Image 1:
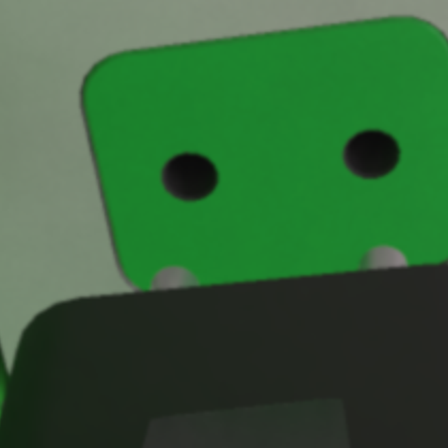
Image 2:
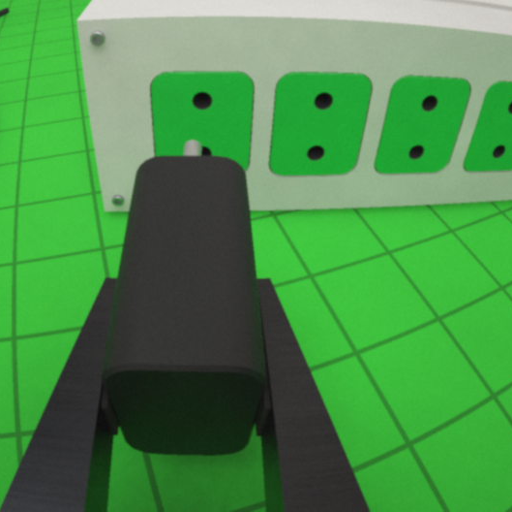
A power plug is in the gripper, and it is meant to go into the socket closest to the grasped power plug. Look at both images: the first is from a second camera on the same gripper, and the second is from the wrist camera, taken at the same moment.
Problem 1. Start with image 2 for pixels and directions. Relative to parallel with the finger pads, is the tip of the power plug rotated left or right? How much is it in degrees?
1° right
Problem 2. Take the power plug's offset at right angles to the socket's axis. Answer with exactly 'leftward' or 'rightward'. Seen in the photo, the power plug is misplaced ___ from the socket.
leftward
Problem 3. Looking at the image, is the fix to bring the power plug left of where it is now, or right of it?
The fix is to bring it right.
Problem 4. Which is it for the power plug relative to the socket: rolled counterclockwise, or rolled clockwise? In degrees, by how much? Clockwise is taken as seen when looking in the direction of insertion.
1° clockwise
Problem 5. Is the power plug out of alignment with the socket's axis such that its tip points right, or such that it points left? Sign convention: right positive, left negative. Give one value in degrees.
1
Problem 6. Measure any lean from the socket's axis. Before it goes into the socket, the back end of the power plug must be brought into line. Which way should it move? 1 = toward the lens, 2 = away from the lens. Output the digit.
1
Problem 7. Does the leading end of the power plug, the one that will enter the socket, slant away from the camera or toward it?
toward
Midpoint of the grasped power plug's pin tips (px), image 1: (278, 273)
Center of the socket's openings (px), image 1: (280, 165)
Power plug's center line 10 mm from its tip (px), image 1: (276, 337)
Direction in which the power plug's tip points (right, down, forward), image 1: [0.01, -0.52, 0.85]
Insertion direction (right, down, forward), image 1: [-0.02, -0.53, 0.85]
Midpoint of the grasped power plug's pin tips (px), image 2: (192, 175)
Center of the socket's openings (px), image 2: (202, 128)
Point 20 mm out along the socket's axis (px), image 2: (203, 166)
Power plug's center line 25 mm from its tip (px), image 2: (190, 246)
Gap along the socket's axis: 24.1 mm
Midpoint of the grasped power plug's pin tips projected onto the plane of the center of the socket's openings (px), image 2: (193, 128)
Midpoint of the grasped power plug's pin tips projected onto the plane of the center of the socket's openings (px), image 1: (276, 142)
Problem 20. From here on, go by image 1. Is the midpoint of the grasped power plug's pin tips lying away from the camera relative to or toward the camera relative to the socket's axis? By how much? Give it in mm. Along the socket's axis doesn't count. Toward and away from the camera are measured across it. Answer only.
2.8 mm toward
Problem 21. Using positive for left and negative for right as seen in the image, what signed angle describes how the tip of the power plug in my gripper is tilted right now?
-2°
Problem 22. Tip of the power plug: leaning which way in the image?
Right
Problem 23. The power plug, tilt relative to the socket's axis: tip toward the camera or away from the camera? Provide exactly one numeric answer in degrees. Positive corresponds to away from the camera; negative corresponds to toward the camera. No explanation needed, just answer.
1
